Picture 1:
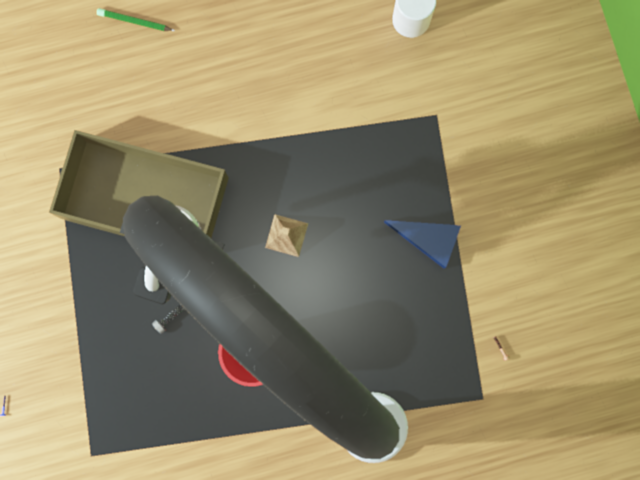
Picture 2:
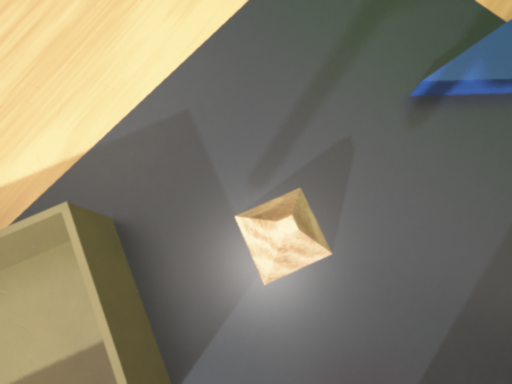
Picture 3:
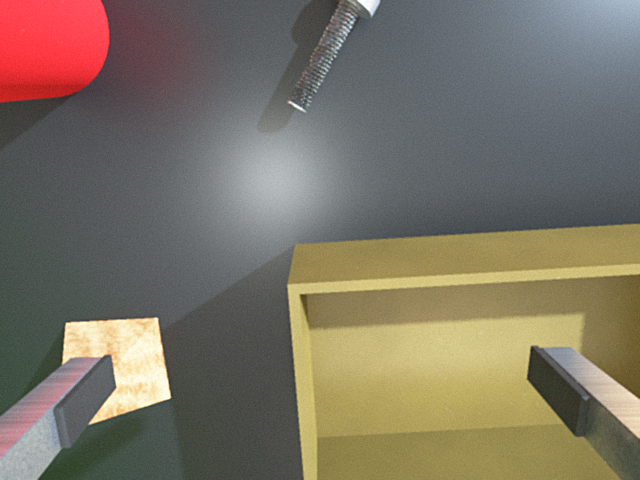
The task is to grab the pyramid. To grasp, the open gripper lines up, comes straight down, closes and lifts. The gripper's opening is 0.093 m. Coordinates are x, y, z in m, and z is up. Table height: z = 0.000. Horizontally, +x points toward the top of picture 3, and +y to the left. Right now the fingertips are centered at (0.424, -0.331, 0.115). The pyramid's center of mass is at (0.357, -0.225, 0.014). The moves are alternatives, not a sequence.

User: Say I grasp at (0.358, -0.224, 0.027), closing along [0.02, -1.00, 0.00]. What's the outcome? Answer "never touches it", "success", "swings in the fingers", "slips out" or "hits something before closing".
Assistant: success

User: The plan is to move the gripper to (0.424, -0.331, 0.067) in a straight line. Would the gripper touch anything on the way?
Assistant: No.

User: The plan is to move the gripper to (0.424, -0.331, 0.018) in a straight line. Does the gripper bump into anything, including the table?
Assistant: Yes.

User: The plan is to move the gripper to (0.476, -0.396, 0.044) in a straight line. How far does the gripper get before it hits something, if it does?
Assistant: All the way

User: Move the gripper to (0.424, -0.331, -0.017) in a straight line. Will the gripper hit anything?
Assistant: Yes.
